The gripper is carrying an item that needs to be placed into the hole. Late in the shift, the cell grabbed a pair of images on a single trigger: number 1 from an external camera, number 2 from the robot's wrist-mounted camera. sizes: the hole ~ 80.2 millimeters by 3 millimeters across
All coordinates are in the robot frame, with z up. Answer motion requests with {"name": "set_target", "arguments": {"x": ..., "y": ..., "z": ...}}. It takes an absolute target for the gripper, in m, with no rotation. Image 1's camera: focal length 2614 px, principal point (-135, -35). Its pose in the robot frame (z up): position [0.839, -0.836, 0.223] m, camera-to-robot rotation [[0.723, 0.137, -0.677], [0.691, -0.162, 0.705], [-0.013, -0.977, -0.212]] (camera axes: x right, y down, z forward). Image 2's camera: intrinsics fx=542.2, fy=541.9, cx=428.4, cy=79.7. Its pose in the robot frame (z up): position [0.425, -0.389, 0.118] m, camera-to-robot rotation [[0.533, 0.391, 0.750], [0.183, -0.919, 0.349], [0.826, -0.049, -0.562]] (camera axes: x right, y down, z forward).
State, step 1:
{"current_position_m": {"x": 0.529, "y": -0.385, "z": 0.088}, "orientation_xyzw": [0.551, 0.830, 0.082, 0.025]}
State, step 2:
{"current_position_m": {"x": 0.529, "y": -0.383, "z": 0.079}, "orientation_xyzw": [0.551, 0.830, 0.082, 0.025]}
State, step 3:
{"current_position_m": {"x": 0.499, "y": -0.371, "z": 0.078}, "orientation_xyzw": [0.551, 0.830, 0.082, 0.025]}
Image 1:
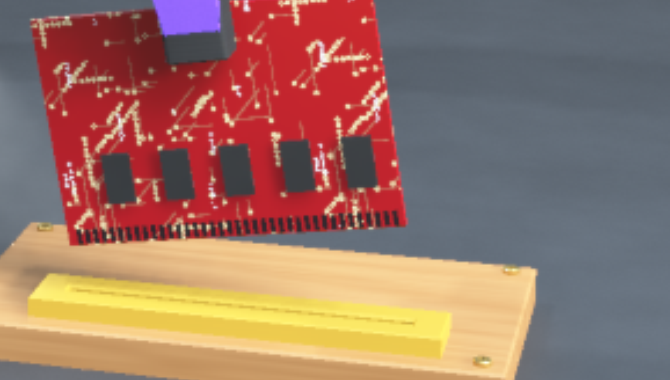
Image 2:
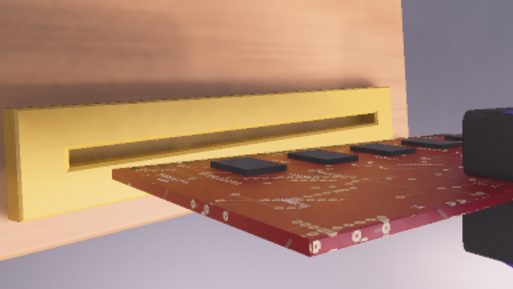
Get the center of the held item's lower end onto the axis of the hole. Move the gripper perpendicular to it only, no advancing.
{"name": "set_target", "arguments": {"x": 0.498, "y": -0.368, "z": 0.078}}

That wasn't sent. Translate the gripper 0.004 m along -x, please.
{"name": "set_target", "arguments": {"x": 0.495, "y": -0.371, "z": 0.078}}

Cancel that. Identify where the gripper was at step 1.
{"x": 0.529, "y": -0.385, "z": 0.088}

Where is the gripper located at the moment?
{"x": 0.499, "y": -0.371, "z": 0.078}
